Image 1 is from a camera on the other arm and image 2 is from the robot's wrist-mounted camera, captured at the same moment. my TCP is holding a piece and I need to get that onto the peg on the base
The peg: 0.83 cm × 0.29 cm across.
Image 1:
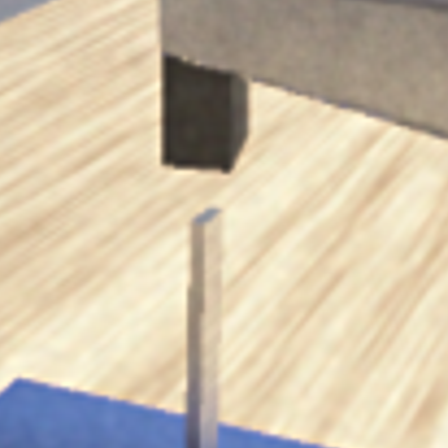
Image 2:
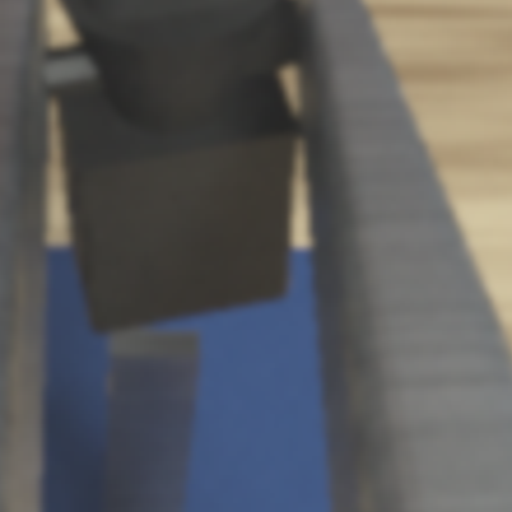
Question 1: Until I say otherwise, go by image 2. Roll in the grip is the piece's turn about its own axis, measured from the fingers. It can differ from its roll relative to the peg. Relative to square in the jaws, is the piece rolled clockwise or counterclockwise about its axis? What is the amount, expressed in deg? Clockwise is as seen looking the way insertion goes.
11.5° counterclockwise
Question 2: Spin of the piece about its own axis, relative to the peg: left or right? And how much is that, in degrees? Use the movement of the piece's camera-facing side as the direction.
11.5° right
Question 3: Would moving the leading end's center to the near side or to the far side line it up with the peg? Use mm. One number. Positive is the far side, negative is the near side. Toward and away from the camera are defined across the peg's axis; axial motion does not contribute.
-1.1
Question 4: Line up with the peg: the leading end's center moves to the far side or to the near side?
Near side
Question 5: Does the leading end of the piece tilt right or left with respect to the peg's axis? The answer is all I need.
Right
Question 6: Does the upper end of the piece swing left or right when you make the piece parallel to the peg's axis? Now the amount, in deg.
3.7° right
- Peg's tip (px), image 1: x=207, y=215
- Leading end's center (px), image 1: x=206, y=151
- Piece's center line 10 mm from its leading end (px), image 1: x=207, y=95
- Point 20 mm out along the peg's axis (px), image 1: x=209, y=101
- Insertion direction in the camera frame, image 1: [-0.02, 0.96, 0.29]
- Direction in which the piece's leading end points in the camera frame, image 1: [-0.01, 0.94, 0.35]
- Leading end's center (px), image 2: x=177, y=264
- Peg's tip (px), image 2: x=155, y=342
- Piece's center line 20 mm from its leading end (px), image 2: x=173, y=112
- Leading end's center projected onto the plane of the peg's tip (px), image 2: x=171, y=333
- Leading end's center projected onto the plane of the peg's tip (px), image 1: x=205, y=211
